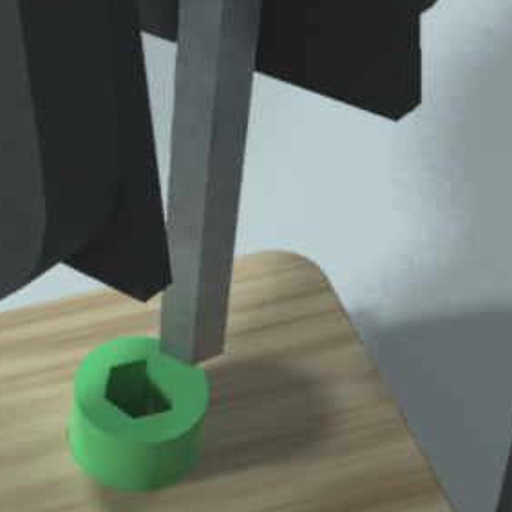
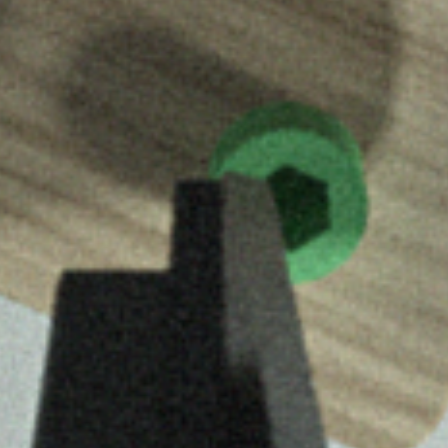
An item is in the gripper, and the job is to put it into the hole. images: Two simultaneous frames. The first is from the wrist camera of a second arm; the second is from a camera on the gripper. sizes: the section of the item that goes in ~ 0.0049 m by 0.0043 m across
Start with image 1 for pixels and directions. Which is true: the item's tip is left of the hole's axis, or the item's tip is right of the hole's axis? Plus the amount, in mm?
right, 2.9 mm

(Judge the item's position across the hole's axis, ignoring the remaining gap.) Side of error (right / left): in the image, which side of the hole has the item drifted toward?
Right

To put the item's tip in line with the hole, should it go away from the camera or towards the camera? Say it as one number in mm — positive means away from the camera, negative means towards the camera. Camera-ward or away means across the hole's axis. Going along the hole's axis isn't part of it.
-1.7

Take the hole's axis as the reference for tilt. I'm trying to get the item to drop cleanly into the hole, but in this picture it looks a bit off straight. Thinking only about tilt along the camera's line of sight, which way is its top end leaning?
Toward the camera

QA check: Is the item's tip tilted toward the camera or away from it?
The tip is tilted 2° away from the camera.

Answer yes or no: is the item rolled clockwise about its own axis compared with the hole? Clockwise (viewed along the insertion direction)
no

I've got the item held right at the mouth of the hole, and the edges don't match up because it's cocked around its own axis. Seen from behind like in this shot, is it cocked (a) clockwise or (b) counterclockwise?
b
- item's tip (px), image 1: x=191, y=340
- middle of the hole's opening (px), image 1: x=140, y=388
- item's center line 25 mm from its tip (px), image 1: x=213, y=69
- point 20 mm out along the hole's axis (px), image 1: x=168, y=187
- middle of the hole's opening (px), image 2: x=289, y=208
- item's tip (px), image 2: x=236, y=208
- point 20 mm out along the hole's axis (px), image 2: x=299, y=331
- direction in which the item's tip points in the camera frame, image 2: [-0.08, -0.40, 0.91]
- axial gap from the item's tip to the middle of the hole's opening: 3.9 mm
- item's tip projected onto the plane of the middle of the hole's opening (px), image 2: x=236, y=187
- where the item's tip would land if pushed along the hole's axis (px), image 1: x=184, y=376
